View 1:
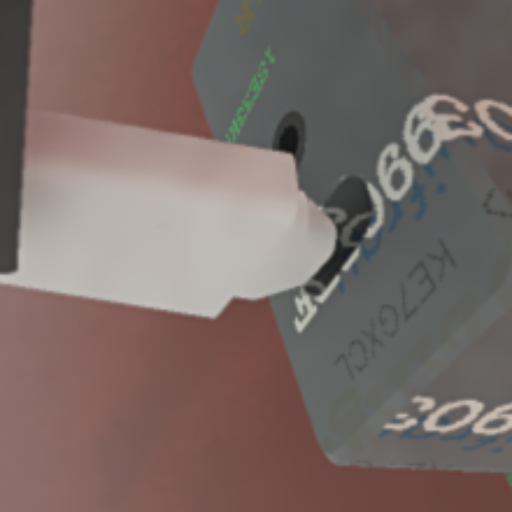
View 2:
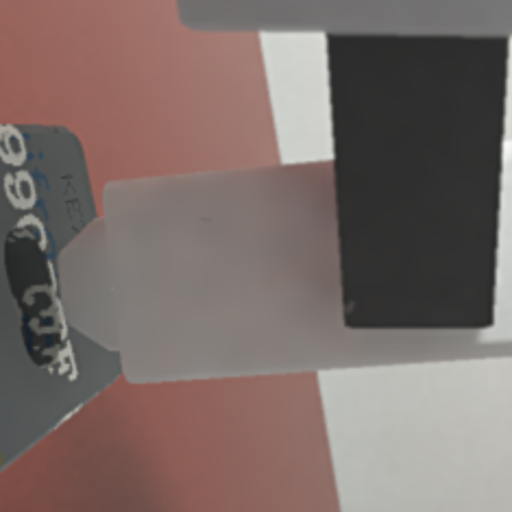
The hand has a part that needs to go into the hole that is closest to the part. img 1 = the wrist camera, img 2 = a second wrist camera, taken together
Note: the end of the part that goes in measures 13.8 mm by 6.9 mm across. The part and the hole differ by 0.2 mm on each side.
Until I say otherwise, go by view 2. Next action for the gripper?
Swing the part's back end 7° away from the camera, pivoting on its tip. Roll it 10° counterclockwise, as seen from its back end. Shift the part 0.6 mm down in the image and 2.4 mm toward the camera. Then guide it straight in.

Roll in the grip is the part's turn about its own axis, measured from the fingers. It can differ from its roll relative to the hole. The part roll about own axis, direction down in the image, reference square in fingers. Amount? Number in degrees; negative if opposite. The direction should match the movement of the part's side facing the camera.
-27
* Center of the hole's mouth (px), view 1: (329, 238)
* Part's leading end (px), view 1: (313, 253)
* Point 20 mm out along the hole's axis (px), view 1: (133, 222)
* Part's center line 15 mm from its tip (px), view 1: (160, 227)
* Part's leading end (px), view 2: (72, 287)
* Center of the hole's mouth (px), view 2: (35, 297)
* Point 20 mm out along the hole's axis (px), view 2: (235, 276)
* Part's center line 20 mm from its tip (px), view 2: (259, 271)
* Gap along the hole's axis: 2.6 mm
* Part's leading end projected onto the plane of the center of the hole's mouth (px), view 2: (47, 290)
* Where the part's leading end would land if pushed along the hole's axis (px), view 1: (339, 255)

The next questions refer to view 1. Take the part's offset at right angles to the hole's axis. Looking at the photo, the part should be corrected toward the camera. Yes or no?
No

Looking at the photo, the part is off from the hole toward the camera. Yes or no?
Yes
